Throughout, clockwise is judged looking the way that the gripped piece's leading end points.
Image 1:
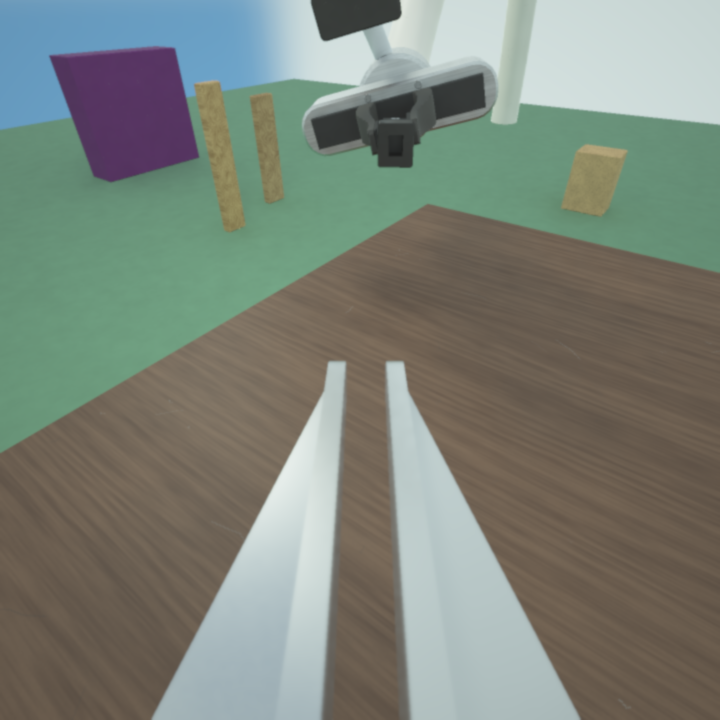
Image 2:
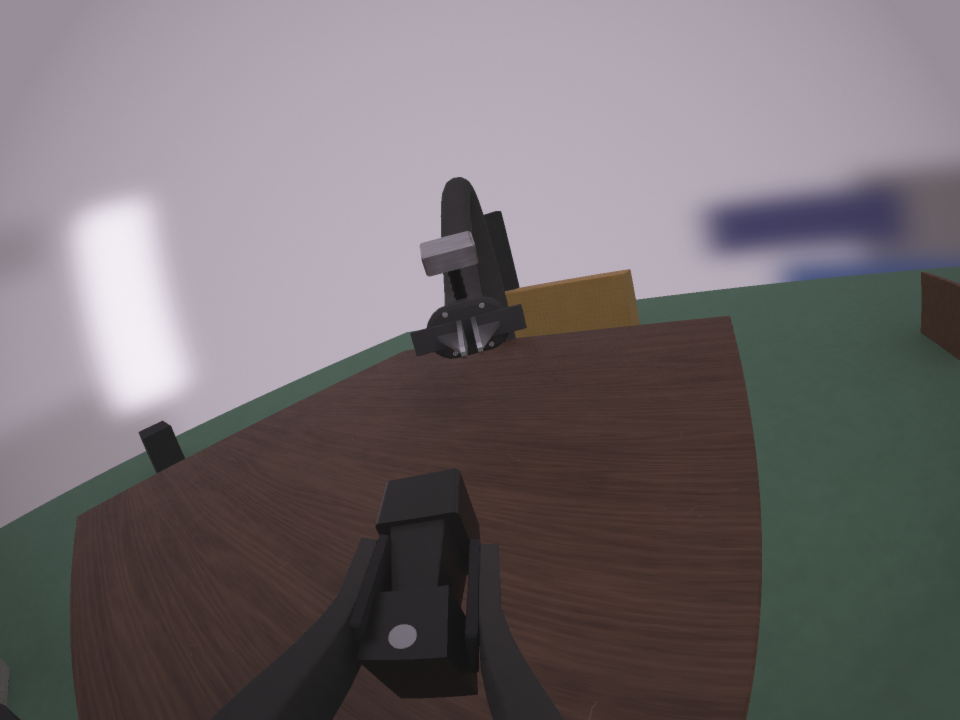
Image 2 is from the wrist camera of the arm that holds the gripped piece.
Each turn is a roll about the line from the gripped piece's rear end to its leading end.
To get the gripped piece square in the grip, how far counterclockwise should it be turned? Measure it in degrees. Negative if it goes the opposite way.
-13

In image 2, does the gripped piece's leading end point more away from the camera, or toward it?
away
